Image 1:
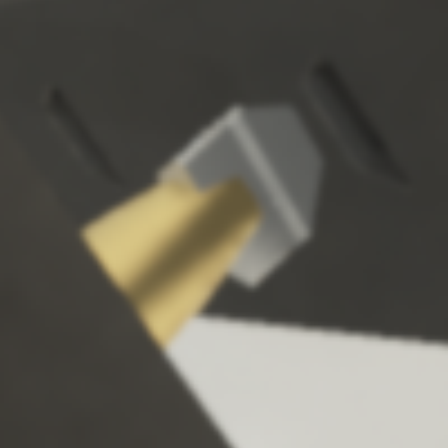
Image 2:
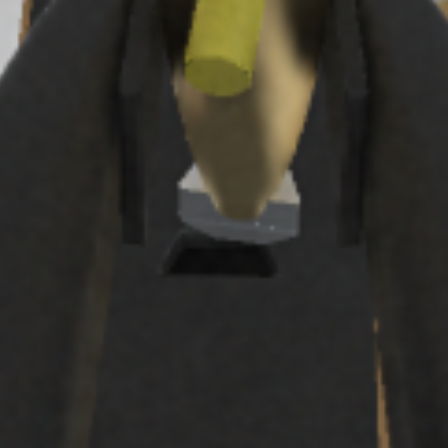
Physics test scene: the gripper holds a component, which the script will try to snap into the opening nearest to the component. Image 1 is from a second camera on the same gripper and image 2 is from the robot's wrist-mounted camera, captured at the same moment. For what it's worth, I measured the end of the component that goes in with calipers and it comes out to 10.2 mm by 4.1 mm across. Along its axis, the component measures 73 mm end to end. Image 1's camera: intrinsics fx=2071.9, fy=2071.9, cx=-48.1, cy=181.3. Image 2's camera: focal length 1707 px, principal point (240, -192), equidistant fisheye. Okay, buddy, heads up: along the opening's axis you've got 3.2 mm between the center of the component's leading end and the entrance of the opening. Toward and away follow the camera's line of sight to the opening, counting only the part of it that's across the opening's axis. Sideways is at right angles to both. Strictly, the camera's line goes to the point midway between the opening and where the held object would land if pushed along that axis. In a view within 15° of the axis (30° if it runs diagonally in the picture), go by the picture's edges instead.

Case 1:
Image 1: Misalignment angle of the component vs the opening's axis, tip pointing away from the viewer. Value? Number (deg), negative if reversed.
0
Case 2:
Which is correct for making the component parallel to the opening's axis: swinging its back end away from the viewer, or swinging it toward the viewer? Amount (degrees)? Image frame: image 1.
0°
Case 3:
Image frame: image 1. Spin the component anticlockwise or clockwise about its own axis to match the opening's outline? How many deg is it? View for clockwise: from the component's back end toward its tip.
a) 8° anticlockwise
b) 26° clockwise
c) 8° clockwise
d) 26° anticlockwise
a
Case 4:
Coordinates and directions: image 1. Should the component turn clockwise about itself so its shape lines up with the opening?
no
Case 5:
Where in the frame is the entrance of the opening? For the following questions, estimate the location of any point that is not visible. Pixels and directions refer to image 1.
(348, 124)
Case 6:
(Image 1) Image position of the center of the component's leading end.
(298, 132)
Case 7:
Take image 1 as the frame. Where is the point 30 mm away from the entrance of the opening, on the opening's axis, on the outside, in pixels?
(24, 419)
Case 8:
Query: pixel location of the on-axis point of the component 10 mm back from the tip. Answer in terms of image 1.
(193, 227)
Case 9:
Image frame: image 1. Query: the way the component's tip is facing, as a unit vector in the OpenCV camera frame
[0.73, -0.62, 0.31]
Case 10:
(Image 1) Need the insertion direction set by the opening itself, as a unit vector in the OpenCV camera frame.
[0.73, -0.62, 0.31]
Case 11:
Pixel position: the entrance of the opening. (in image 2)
(220, 252)
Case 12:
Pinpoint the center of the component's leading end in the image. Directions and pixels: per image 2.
(241, 232)
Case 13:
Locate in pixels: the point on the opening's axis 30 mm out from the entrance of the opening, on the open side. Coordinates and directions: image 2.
(218, 56)
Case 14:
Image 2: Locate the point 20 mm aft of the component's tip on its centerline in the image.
(243, 104)
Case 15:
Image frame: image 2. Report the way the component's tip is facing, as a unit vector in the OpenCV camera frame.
[-0.01, 0.71, 0.71]
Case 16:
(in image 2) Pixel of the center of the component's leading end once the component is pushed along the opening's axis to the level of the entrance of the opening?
(241, 250)
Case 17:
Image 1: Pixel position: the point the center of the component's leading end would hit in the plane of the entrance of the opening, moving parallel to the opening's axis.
(331, 102)
